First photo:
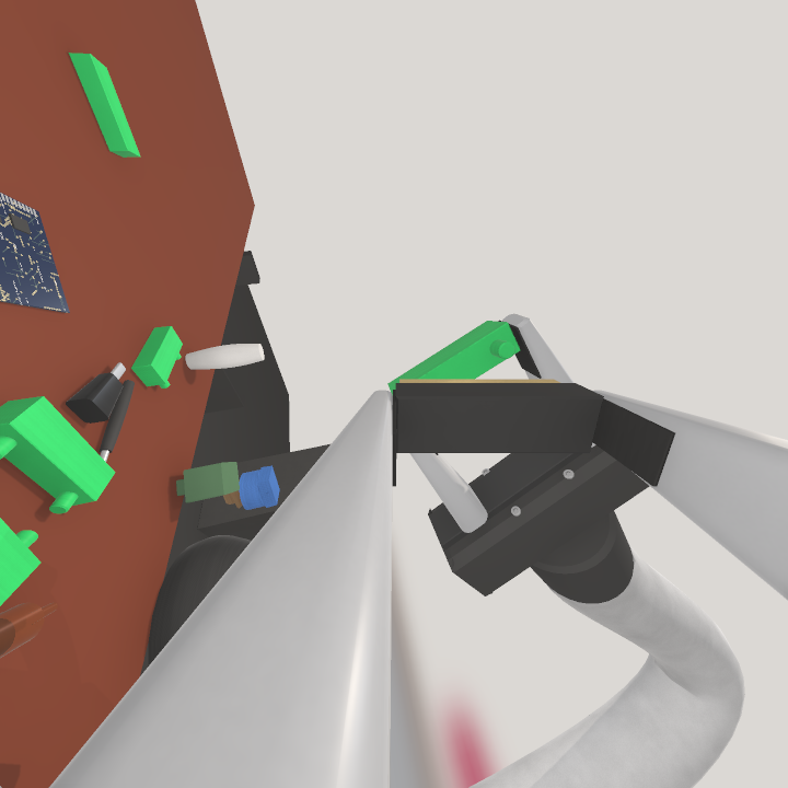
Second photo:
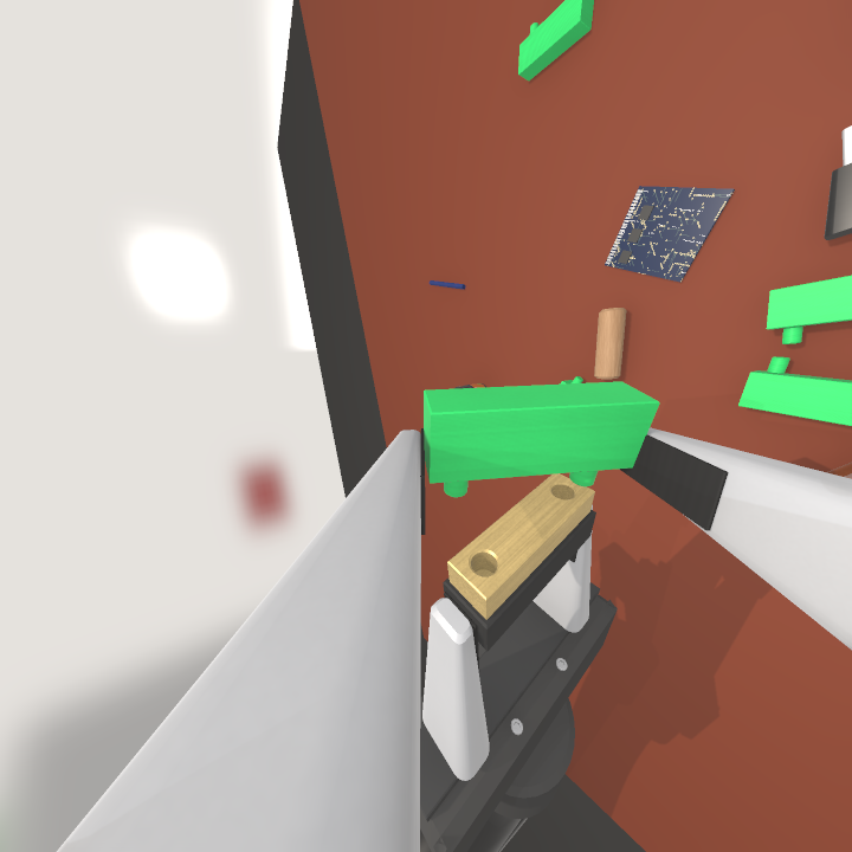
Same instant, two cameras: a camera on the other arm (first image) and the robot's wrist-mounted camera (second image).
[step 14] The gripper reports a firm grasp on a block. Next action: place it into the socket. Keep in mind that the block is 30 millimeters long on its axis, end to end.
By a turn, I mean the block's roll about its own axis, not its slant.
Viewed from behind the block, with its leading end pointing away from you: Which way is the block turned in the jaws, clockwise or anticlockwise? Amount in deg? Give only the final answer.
anticlockwise, 6°
